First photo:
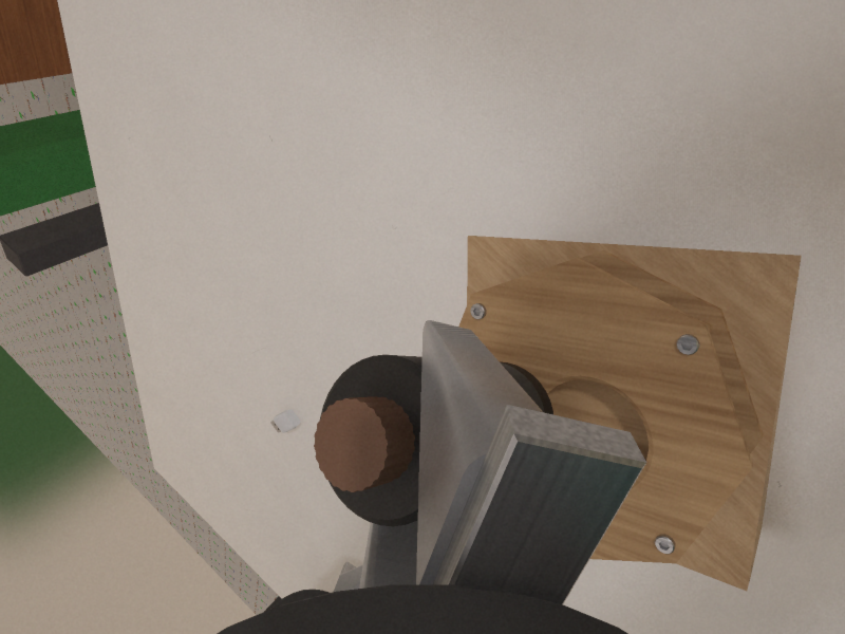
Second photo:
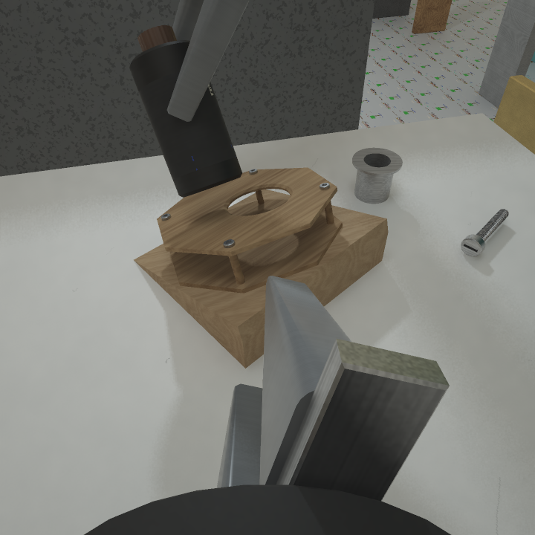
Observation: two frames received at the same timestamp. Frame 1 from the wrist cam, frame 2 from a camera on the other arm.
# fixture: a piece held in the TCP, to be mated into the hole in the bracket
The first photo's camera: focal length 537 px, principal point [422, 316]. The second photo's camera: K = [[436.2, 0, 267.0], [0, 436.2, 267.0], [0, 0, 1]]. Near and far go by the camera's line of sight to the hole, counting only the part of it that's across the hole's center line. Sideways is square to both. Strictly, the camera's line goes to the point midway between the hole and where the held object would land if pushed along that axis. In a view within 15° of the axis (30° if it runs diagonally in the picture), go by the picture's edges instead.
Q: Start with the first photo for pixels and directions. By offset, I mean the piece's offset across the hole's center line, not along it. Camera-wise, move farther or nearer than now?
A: Nearer
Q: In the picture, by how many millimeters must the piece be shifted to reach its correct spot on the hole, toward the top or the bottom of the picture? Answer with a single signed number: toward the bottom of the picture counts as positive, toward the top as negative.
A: +25.2 mm
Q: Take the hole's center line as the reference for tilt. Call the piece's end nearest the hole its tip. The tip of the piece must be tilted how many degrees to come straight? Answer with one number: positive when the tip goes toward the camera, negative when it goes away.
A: +18°
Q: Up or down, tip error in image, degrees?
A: Down 7°
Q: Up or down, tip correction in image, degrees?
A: Up 7°
